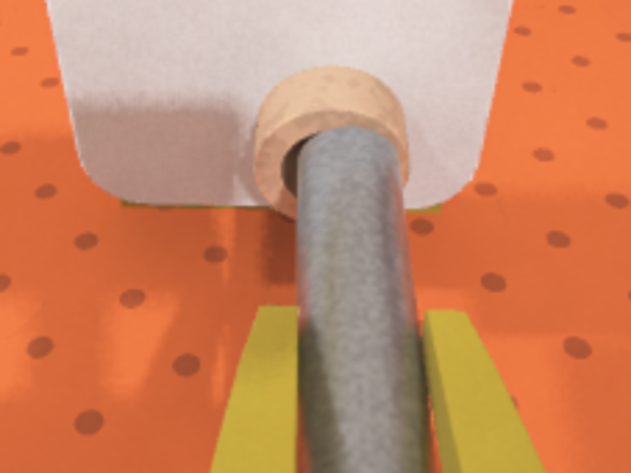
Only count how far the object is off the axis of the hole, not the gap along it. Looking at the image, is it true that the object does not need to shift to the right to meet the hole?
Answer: Yes
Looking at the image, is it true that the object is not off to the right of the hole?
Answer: No
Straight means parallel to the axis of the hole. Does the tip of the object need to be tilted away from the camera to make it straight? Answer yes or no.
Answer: yes
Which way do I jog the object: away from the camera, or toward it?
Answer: away
